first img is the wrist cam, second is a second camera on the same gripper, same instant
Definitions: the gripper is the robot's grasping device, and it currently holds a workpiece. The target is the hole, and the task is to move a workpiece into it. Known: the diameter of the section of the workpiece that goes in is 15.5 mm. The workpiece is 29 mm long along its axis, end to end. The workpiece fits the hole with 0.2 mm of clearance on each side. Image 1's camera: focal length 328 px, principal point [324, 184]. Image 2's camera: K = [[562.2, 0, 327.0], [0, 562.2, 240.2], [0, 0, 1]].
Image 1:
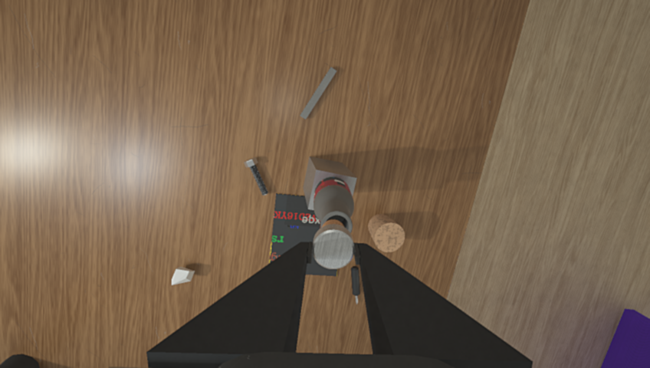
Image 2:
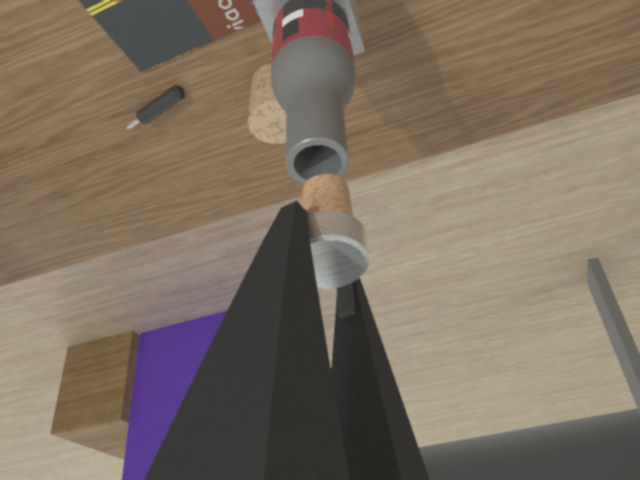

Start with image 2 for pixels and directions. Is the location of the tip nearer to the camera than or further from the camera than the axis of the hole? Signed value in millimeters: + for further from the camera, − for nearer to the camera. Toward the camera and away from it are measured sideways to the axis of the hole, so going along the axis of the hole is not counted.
-4.6
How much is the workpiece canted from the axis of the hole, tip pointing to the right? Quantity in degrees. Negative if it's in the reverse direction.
1
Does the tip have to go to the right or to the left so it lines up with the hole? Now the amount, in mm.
2.0 mm left
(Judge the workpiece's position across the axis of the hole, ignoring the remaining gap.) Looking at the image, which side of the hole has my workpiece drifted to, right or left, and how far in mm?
Right, 2.0 mm
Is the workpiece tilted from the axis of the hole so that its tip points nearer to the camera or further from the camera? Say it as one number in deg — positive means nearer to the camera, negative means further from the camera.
-1
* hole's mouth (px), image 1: [336, 226]
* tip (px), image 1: [332, 230]
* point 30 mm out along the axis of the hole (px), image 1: [339, 244]
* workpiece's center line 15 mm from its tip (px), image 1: [333, 240]
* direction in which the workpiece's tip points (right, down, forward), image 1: [0.02, -0.21, 0.98]
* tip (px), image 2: [325, 192]
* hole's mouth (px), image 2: [317, 163]
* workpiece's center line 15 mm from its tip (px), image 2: [327, 227]
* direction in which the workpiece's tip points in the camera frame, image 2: [-0.03, -0.73, 0.68]
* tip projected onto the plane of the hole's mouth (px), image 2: [323, 152]
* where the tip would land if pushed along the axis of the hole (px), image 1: [331, 220]
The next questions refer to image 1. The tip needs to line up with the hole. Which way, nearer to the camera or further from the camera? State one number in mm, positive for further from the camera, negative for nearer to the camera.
4.4
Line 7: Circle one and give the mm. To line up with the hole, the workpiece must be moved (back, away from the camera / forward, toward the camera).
Back, away from the camera, 4.4 mm
